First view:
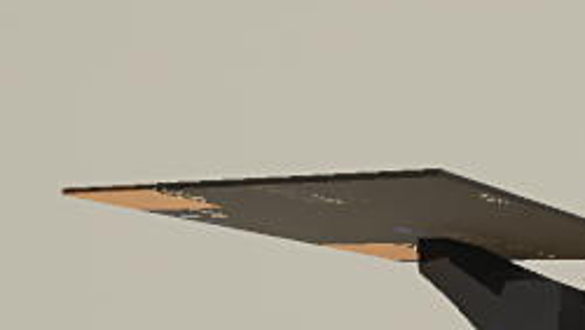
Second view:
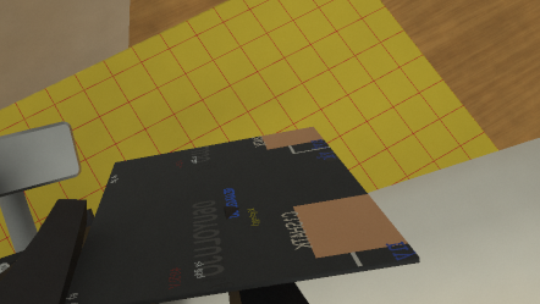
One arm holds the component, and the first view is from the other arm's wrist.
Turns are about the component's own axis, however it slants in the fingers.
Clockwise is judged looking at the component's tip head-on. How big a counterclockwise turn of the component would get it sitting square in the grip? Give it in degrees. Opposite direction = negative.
13.7
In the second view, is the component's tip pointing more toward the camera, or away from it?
away
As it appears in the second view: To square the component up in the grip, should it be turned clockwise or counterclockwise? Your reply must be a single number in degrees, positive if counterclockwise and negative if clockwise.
-13.7
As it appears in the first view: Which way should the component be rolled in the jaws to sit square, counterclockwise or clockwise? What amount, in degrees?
13.7° counterclockwise
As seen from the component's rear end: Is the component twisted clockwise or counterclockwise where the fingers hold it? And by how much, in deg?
13.7° counterclockwise
